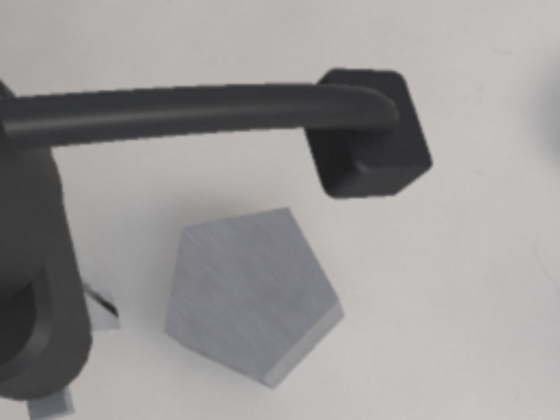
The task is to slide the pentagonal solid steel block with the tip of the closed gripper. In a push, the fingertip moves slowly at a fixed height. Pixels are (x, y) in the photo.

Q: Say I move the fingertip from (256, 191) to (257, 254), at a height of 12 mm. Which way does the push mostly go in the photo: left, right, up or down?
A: down

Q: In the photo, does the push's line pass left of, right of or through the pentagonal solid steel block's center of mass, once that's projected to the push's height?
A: Through it

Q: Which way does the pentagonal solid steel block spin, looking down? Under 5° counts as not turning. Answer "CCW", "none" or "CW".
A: none
